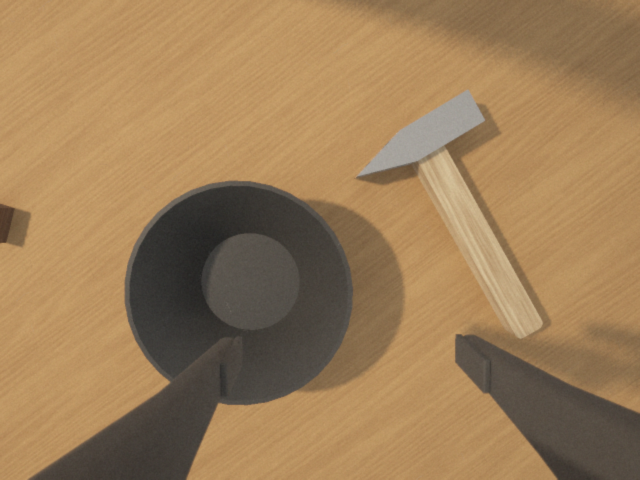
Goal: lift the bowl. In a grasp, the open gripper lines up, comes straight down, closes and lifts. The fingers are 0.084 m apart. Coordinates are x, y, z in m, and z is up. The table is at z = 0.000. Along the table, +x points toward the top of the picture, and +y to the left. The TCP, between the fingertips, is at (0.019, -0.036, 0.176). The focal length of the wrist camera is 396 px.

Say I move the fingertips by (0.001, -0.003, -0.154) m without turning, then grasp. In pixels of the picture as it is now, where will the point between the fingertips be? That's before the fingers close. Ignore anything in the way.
(335, 278)

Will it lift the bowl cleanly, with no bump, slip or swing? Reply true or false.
false

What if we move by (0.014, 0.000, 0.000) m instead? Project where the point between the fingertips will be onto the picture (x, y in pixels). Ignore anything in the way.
(349, 313)

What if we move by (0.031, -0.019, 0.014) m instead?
(408, 279)

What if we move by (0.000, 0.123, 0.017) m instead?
(0, 368)

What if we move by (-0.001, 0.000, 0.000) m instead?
(348, 352)
